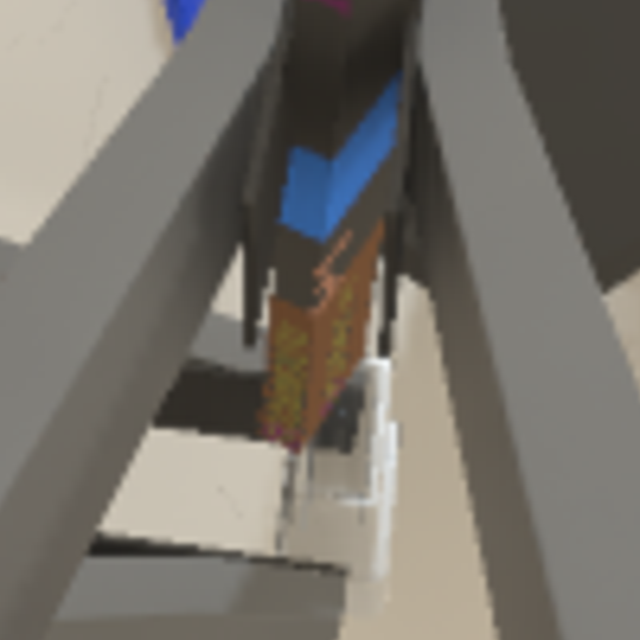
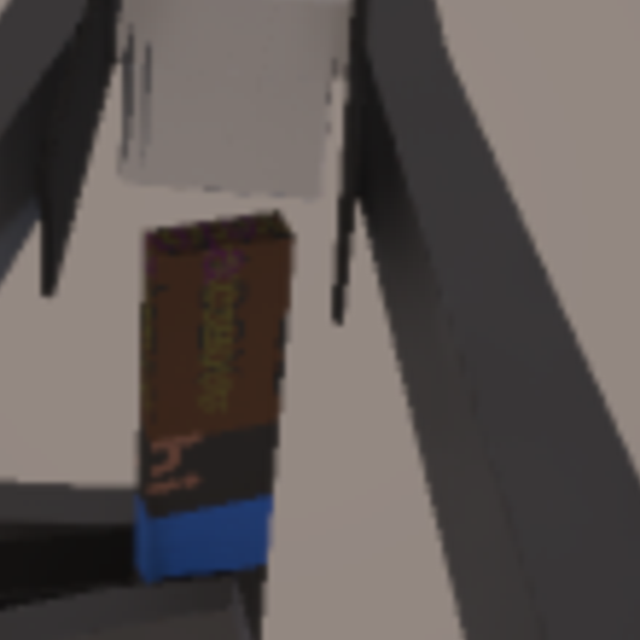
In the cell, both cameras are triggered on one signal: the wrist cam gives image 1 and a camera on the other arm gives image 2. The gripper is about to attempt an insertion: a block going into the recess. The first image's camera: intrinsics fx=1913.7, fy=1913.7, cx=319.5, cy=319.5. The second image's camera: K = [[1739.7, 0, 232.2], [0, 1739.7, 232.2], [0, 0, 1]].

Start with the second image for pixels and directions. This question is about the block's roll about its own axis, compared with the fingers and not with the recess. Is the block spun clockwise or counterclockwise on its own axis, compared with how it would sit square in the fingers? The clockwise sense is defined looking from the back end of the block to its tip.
Clockwise

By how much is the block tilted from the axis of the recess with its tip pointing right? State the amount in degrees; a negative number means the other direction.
0

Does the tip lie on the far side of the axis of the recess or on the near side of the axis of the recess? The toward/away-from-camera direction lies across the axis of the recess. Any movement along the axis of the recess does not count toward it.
Near side

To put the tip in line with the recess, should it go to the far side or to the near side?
Far side

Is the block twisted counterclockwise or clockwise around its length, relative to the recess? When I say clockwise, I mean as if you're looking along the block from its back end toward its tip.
Clockwise

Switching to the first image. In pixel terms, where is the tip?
(312, 396)

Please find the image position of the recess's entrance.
(340, 427)

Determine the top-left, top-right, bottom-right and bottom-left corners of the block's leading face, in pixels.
(325, 338), (364, 357), (298, 456), (258, 436)

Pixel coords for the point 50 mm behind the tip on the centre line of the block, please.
(347, 106)

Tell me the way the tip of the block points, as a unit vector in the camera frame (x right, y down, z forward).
[-0.07, 0.58, 0.81]

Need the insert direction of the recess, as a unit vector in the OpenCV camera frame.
[-0.01, 0.59, 0.81]

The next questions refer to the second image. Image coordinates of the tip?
(219, 231)

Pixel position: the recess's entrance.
(224, 168)

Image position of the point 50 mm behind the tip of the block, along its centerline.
(202, 553)

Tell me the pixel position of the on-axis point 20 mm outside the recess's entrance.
(215, 318)

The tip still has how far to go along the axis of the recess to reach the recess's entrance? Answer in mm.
6.0 mm

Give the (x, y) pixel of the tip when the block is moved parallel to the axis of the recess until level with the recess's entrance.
(222, 183)

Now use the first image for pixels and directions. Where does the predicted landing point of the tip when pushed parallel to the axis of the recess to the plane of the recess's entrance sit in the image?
(312, 424)

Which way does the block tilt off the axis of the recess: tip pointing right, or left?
Left

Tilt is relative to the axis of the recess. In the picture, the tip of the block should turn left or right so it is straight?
right

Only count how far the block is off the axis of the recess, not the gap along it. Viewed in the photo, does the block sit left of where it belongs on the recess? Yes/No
Yes

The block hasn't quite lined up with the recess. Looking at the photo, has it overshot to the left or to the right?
It has overshot to the left.
